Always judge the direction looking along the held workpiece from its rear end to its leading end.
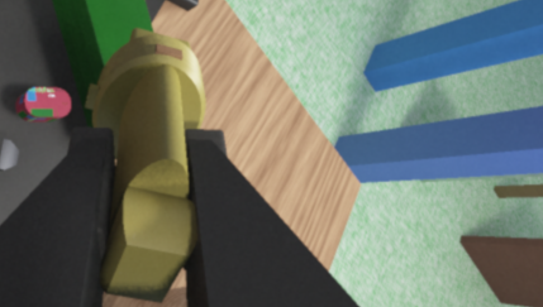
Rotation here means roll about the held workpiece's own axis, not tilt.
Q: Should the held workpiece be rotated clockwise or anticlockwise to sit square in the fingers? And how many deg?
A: Anticlockwise, 15 degrees
